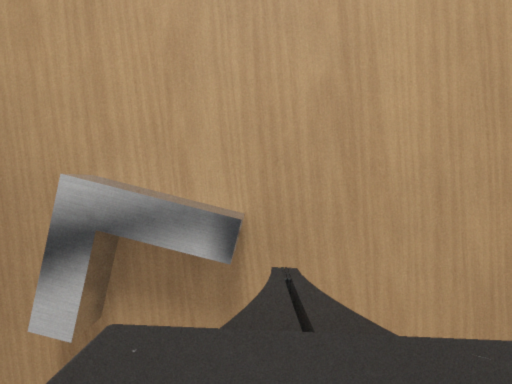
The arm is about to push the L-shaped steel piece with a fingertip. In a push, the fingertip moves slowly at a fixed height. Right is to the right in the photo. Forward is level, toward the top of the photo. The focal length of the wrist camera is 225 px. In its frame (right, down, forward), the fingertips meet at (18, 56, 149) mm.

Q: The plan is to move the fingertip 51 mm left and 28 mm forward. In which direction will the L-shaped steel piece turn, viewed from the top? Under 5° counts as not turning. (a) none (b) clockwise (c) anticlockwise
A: c

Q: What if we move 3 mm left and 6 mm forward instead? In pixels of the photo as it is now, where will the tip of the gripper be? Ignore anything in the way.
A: (279, 267)

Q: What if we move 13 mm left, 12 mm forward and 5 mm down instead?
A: (263, 256)

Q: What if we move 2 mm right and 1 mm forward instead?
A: (287, 275)
